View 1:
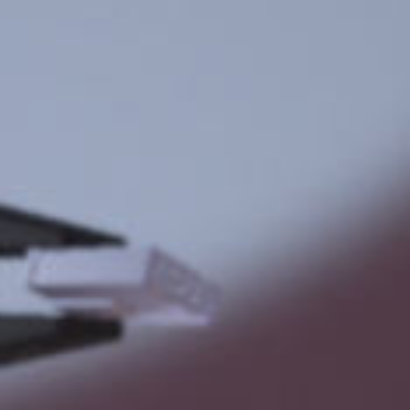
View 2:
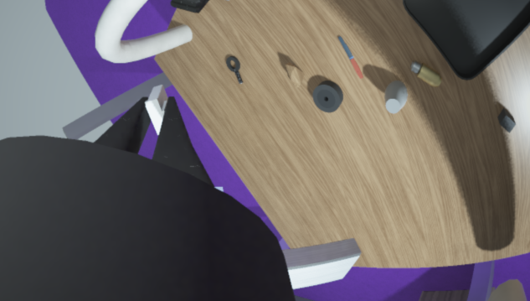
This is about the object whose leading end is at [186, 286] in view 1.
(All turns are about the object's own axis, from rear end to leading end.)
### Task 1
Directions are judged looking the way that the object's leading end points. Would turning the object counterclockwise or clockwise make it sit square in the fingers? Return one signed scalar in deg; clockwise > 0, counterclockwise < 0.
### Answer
17
